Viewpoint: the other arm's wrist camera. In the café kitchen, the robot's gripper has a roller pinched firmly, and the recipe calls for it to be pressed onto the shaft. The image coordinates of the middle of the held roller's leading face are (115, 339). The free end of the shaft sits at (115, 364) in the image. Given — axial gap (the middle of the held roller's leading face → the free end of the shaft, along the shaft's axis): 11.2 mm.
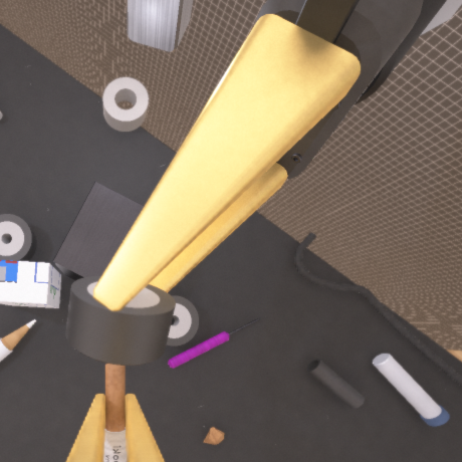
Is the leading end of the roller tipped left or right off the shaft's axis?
left
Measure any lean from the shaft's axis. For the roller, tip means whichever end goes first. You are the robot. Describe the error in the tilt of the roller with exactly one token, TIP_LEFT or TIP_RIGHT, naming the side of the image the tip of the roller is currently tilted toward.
TIP_LEFT
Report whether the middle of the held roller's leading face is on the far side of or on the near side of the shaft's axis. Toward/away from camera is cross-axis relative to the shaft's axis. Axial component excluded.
near side
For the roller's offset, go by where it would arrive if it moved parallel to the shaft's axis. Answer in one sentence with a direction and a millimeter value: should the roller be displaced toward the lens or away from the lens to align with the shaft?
It should be displaced 3.9 mm away from the lens.
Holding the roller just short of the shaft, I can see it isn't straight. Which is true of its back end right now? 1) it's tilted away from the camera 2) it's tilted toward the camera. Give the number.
2
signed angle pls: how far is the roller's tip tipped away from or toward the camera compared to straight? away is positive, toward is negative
+19°
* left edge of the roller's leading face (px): (65, 332)
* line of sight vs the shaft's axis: 78°
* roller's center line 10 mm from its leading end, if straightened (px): (115, 315)
